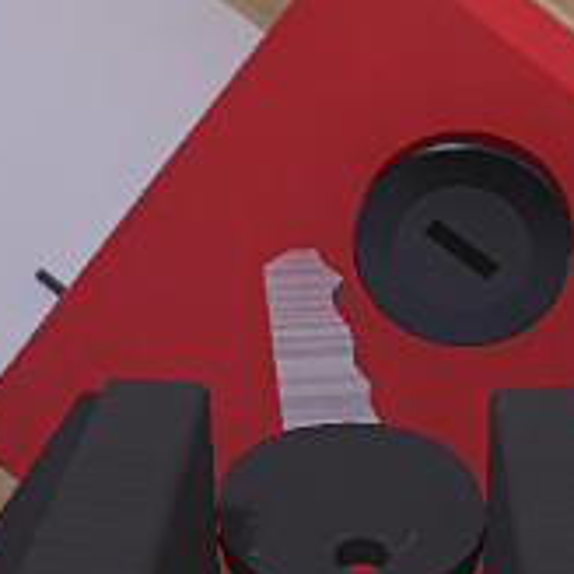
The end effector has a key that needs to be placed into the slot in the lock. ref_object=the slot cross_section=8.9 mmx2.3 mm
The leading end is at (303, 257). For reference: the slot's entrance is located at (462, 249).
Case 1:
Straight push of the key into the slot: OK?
Not yet. Tilt the key's rear end 17° to the left and 5° toward the viewer, pivoting on its leading end. Twist it 37° clockwise, as seen from its rear end. Move the key 15.7 mm to the right and 5.1 mm toward the viewer. Then slide it straight in.
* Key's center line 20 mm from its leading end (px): (322, 367)
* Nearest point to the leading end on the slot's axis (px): (459, 262)
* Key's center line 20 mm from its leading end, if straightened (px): (263, 336)
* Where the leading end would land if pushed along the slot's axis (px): (309, 245)
